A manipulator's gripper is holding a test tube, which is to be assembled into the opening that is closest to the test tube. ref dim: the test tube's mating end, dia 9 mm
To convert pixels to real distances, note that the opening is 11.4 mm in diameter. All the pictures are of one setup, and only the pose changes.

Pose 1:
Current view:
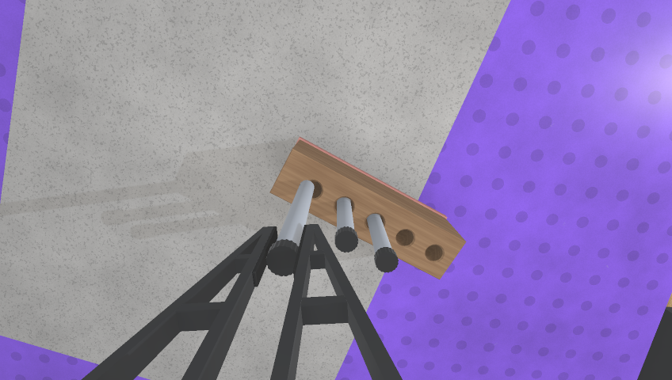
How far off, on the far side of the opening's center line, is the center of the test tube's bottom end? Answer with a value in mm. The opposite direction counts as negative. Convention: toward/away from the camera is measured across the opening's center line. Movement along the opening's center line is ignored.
-1.9
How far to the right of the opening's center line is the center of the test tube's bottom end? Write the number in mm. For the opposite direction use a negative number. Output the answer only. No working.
-3.7
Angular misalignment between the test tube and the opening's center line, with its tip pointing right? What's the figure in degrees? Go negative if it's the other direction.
0
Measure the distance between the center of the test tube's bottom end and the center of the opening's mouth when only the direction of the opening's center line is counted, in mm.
3.7 mm

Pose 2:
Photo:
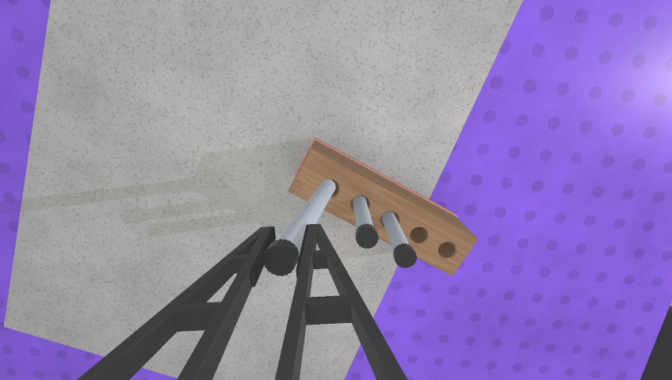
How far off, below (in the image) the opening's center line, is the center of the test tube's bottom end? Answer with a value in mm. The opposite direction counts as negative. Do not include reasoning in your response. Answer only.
-4.7
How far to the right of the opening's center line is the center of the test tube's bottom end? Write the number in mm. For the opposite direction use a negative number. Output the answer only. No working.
-0.4
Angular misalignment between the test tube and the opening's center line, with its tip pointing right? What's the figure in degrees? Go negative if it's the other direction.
+9
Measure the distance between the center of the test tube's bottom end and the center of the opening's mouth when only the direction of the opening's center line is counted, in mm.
11.2 mm

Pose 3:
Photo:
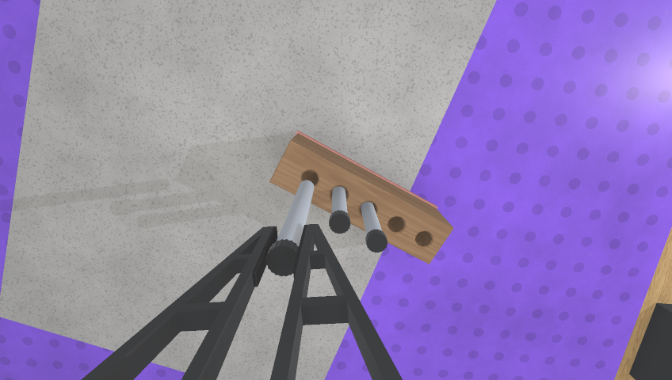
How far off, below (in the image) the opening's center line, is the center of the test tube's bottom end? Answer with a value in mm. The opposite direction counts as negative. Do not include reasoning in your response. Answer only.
0.0
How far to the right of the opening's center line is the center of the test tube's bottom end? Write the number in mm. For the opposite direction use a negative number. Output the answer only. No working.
0.0
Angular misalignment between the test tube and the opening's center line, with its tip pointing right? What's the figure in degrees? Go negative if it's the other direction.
0
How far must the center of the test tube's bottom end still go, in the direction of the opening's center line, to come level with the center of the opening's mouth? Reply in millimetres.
Hard to tell when looking along the axis: roughly 14 to 38 mm. A side view would settle it.

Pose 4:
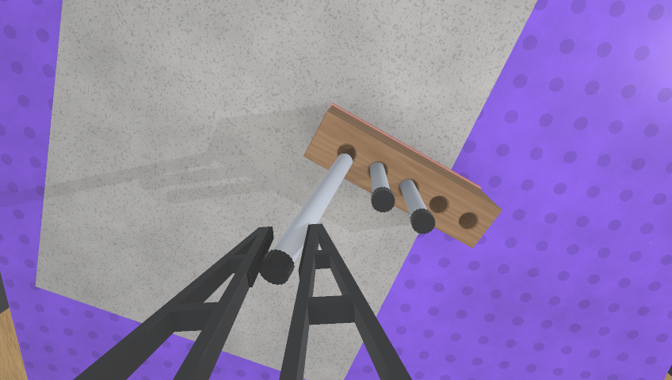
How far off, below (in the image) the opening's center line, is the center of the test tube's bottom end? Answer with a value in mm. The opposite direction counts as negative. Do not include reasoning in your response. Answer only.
+0.6
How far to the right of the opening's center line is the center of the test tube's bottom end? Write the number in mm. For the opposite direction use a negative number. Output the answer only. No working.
+0.1
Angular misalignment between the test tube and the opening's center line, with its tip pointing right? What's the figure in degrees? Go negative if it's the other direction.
+12
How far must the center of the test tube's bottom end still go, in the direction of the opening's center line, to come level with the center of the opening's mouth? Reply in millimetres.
Hard to tell when looking along the axis: roughly 8 to 30 mm. A side view would settle it.

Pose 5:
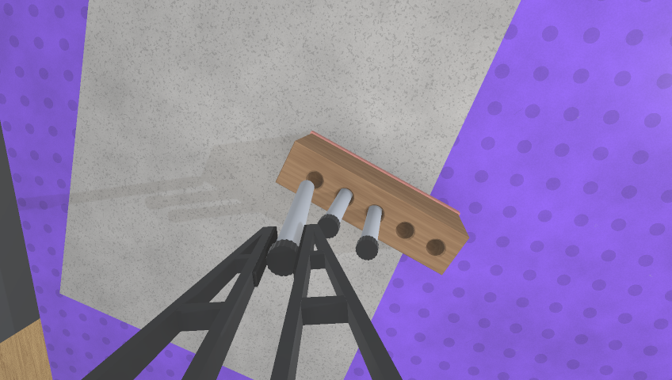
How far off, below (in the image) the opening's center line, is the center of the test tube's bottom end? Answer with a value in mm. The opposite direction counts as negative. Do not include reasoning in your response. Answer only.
0.0
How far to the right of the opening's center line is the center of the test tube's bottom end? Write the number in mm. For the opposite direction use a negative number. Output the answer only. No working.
-0.5
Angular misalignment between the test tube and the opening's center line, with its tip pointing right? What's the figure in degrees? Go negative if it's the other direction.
-10
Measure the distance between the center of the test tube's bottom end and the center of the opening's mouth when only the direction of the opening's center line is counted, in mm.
15.9 mm
